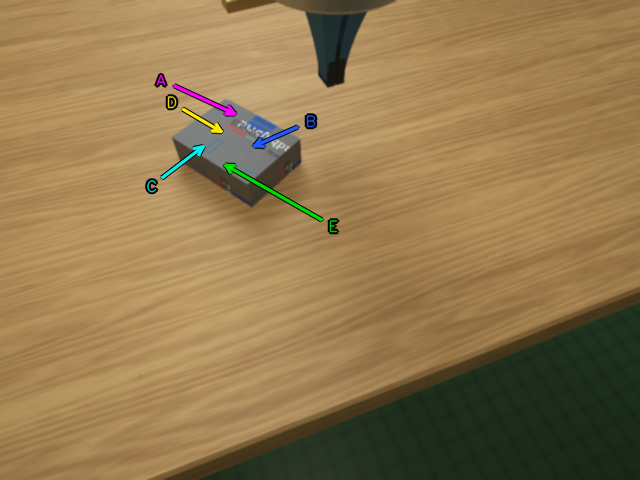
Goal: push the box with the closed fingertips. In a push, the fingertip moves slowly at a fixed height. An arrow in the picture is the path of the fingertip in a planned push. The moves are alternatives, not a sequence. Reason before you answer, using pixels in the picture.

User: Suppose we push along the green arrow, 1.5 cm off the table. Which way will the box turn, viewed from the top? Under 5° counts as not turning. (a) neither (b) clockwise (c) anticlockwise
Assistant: Center of mass: (238, 150)
Path: (321, 219) to (225, 165)
Looking along the push, its line passes 1.7 cm left of the center of mass.
Pushing on the left turns it clockwise.
Answer: b

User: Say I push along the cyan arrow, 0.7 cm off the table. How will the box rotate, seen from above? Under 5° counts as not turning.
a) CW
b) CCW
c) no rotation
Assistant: Center of mass: (238, 150)
Path: (162, 177) to (202, 146)
Looking along the push, its line passes 2.3 cm left of the center of mass.
Pushing on the left turns it clockwise.
Answer: a
